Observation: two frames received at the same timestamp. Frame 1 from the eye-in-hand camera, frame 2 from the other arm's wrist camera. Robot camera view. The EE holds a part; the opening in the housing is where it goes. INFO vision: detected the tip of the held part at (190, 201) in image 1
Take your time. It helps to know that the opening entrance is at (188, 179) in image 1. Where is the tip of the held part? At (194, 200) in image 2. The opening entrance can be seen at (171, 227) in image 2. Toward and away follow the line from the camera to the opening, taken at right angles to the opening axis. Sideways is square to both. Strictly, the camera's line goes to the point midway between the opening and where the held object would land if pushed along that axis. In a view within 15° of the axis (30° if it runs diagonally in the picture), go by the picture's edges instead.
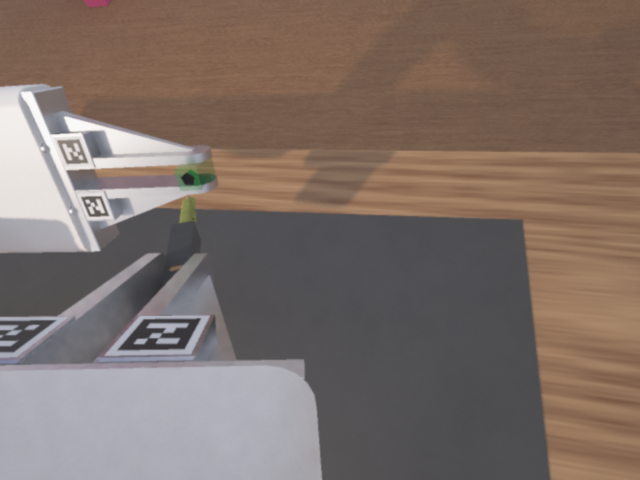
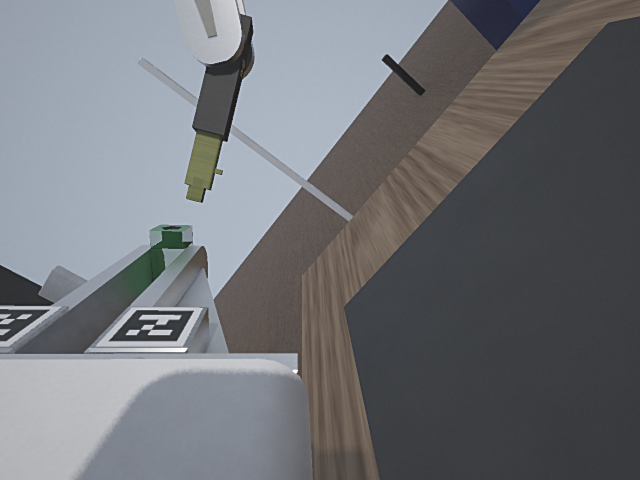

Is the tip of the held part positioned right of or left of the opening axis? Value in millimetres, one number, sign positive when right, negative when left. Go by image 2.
7.8

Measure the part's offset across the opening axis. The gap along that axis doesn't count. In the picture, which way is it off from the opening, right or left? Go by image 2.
right

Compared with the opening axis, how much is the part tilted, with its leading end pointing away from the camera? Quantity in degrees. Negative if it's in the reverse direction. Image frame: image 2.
-9

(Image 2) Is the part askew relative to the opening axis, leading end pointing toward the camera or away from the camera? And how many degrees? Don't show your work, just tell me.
toward, 9°

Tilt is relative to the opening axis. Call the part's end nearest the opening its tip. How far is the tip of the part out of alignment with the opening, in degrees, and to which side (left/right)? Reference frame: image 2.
15 degrees, left
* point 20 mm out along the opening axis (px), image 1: (172, 195)
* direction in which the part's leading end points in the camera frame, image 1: [-0.21, -0.64, 0.74]
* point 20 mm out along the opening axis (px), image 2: (168, 168)
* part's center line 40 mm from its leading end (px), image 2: (221, 89)
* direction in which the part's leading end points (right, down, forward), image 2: [-0.22, 0.97, -0.02]
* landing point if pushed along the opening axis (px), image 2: (195, 227)
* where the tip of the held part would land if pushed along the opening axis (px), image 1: (196, 193)
